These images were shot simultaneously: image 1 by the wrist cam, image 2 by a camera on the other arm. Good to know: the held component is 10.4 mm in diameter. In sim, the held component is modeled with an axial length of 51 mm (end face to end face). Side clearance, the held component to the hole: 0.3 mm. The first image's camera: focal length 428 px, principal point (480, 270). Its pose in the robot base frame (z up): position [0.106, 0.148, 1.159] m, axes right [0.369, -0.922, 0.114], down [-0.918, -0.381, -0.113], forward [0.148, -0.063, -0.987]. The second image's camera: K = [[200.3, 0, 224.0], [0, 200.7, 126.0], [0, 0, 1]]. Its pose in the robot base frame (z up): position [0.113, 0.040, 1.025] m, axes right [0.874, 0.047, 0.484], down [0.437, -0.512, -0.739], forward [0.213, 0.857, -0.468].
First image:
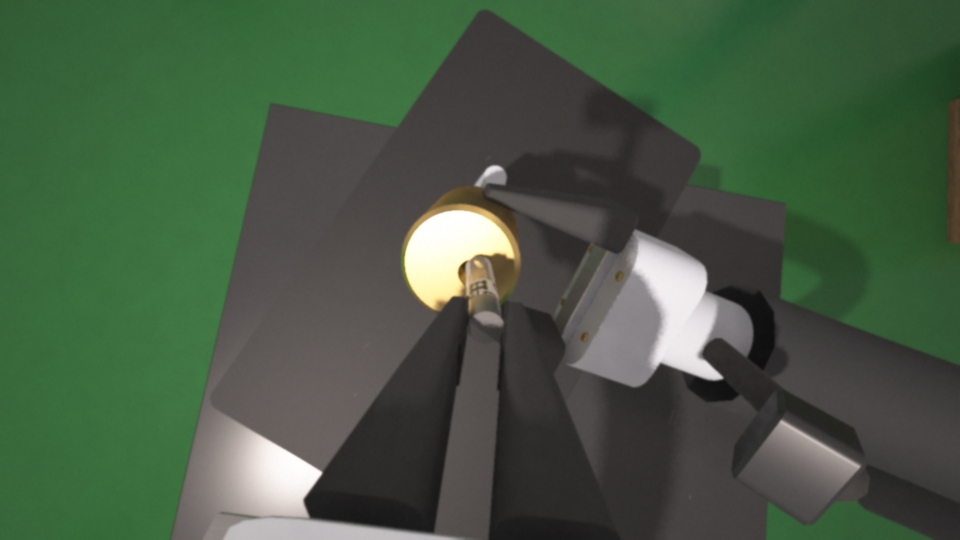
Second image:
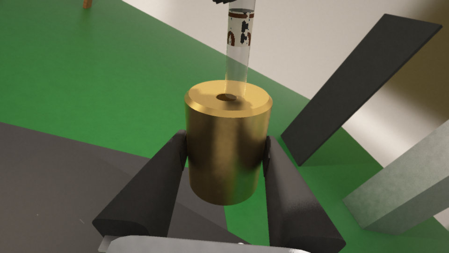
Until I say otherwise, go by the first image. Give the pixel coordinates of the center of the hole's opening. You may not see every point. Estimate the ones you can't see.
(471, 273)
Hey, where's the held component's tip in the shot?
(478, 267)
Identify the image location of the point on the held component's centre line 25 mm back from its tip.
(481, 292)
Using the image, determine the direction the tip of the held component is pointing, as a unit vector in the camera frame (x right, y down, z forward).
[-0.05, -0.35, 0.94]
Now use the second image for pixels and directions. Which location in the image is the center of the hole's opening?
(226, 96)
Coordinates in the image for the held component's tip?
(234, 94)
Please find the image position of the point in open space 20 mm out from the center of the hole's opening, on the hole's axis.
(228, 57)
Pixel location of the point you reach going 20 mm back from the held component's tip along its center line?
(237, 56)
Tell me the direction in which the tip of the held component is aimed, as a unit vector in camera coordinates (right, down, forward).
[-0.04, 0.79, 0.61]
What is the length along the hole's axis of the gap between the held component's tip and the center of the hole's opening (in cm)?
0.19 cm
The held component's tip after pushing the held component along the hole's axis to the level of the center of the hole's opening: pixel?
(234, 98)
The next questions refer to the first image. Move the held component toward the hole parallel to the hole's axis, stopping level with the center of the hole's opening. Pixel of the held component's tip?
(478, 265)
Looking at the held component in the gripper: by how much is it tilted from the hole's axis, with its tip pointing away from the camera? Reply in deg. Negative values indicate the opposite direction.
-1
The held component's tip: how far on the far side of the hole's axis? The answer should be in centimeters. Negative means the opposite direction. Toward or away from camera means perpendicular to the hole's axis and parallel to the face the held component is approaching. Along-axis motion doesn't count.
-0.38
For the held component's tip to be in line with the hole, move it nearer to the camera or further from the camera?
further
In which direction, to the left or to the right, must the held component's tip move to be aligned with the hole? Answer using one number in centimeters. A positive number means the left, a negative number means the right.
+0.21
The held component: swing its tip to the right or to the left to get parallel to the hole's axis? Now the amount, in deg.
right, 6°
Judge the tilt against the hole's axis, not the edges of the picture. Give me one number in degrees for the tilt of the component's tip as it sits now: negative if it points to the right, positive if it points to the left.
+6°
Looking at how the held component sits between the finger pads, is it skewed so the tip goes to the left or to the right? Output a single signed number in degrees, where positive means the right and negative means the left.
-7
